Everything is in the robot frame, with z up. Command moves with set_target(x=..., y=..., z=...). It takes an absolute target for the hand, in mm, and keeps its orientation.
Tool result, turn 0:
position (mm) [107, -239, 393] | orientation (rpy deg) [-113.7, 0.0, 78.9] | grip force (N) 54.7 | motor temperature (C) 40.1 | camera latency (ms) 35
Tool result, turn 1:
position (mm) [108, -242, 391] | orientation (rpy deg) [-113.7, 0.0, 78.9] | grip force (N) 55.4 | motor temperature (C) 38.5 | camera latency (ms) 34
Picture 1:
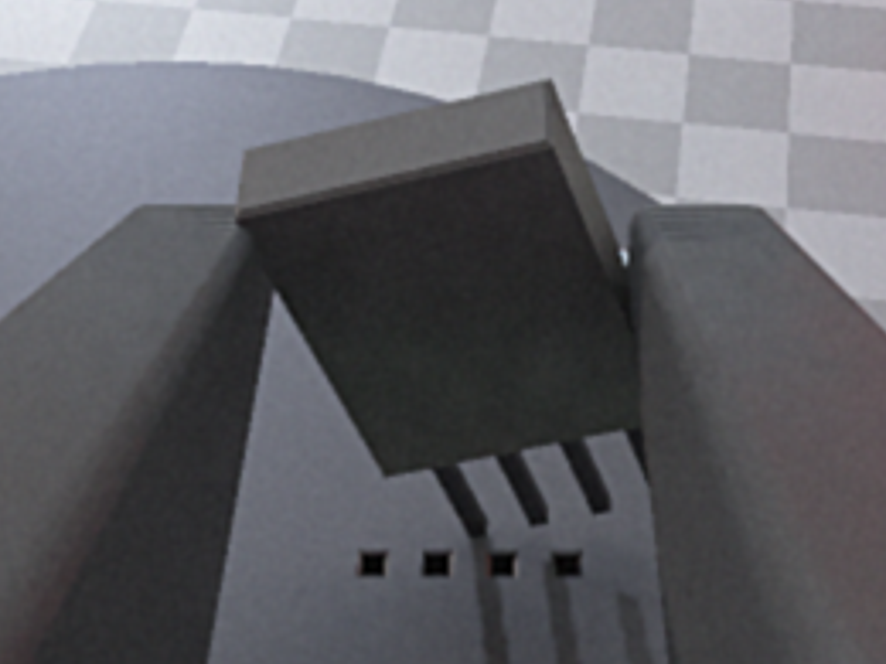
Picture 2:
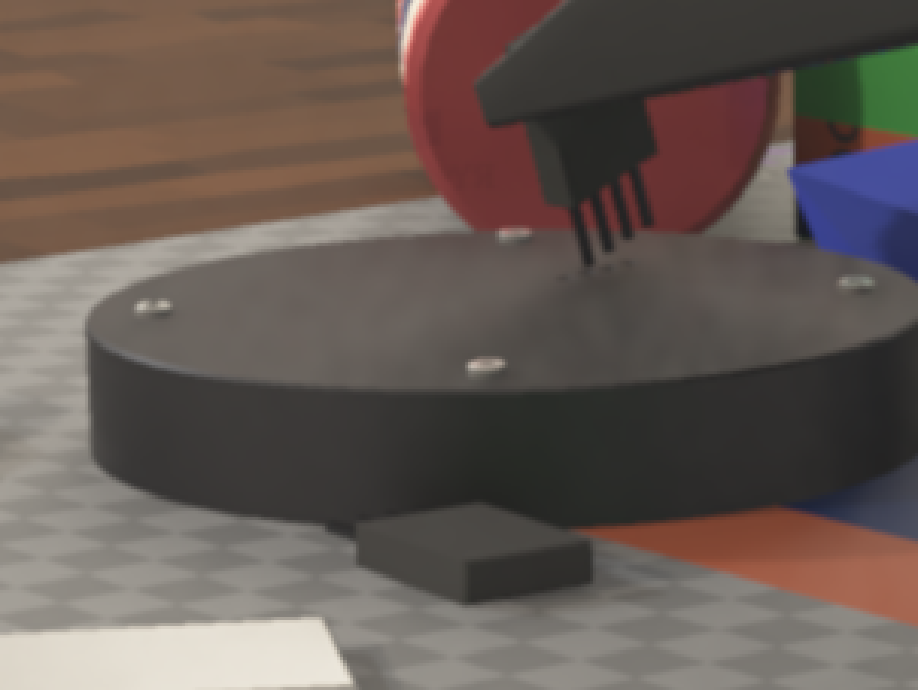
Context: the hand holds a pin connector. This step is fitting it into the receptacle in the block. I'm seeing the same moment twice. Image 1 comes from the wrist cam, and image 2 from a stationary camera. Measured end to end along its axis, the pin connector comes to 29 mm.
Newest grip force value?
55.4 N
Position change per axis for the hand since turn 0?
[1, -3, -2]
